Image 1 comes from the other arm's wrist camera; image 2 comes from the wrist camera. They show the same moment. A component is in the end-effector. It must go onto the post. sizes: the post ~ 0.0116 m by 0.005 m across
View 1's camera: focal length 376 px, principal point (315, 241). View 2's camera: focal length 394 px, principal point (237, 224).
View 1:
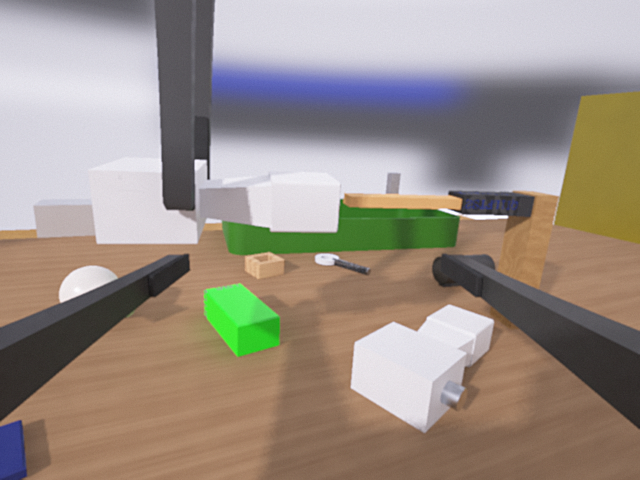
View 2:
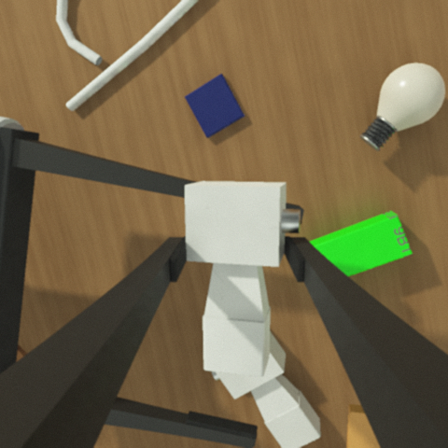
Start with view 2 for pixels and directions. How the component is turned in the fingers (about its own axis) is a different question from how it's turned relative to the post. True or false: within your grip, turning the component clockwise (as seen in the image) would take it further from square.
True
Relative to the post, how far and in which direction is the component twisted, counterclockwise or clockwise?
It's twisted 3° clockwise.
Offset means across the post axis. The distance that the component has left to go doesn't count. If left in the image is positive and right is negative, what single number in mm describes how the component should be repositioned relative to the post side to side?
-49 mm
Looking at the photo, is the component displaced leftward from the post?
Yes
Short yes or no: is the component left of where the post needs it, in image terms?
Yes
